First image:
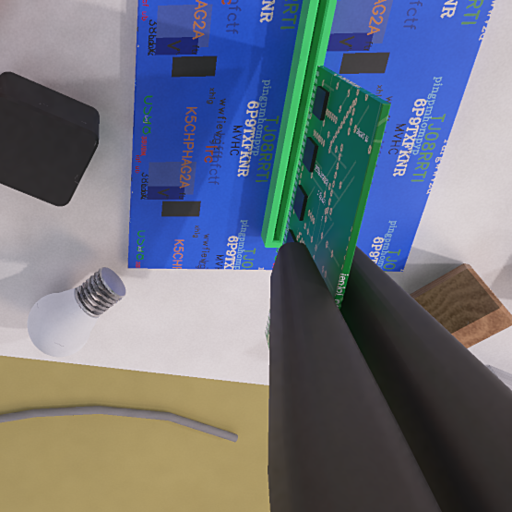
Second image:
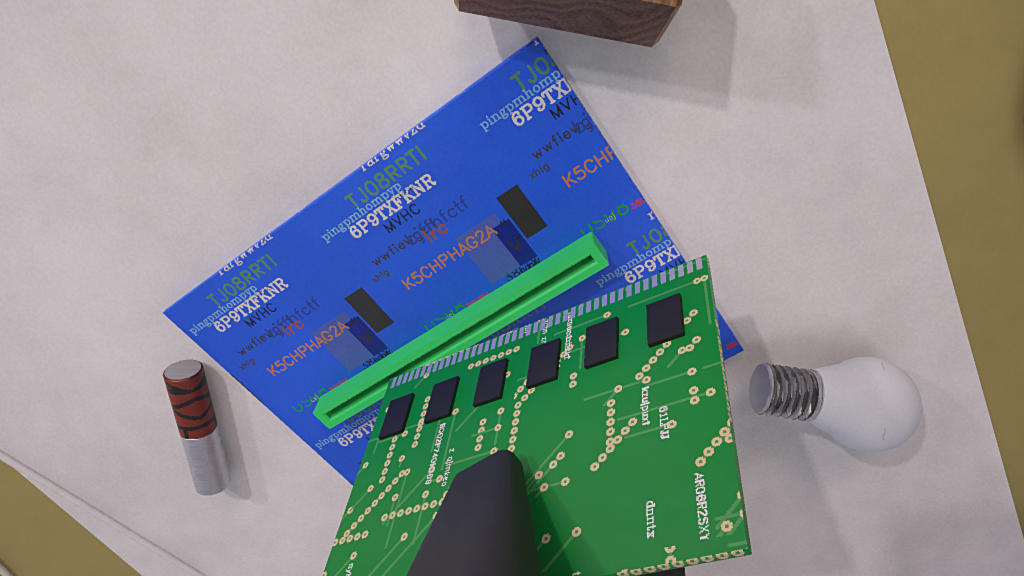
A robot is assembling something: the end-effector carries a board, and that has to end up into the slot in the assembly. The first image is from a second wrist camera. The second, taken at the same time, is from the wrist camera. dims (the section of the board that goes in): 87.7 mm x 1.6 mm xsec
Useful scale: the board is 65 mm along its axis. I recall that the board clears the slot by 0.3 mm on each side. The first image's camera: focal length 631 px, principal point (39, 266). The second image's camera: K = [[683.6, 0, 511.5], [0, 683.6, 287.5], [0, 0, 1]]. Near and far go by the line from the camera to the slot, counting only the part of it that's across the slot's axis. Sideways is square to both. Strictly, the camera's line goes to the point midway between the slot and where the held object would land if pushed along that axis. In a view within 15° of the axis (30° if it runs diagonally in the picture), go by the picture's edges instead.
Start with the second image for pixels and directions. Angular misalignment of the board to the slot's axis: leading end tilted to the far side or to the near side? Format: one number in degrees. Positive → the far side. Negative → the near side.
-12

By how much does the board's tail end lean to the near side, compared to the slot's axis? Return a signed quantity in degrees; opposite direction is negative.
-12

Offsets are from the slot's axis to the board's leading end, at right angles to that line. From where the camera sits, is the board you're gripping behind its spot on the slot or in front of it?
In front

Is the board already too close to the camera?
Yes

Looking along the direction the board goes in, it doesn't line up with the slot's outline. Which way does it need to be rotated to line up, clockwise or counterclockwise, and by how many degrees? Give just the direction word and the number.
counterclockwise 3

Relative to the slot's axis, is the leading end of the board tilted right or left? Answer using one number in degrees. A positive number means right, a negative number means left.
4

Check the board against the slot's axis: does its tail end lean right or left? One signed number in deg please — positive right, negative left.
-4
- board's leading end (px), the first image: (291, 211)
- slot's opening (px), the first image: (300, 120)
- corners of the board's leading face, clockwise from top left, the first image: (315, 73), (321, 73), (270, 327), (265, 326)
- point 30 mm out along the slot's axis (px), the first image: (328, 162)
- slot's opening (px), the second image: (450, 344)
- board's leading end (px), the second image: (530, 325)
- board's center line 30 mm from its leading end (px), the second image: (515, 428)
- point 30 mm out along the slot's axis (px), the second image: (435, 419)
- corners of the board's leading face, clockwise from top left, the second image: (396, 376), (696, 257), (699, 263), (400, 379)
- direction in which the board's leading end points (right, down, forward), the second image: [0.13, -0.65, 0.75]
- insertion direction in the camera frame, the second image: [0.03, -0.49, 0.87]
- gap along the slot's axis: 12.0 mm
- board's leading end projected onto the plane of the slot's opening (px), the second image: (531, 300)
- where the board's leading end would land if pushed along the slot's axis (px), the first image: (282, 193)
